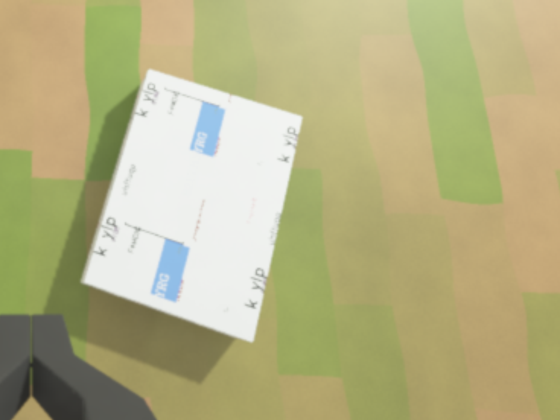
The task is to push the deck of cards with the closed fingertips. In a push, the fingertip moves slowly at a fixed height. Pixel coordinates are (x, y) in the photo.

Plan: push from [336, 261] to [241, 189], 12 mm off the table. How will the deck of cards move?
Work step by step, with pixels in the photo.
In the photo, it goes mostly left.
The center of mass is at [191, 199].
The push's line passes above the center of mass.
Pushing left, above the center of mass, turns it counterclockwise.
Answer: It slides, and turns counterclockwise by about 15° (seen from above).
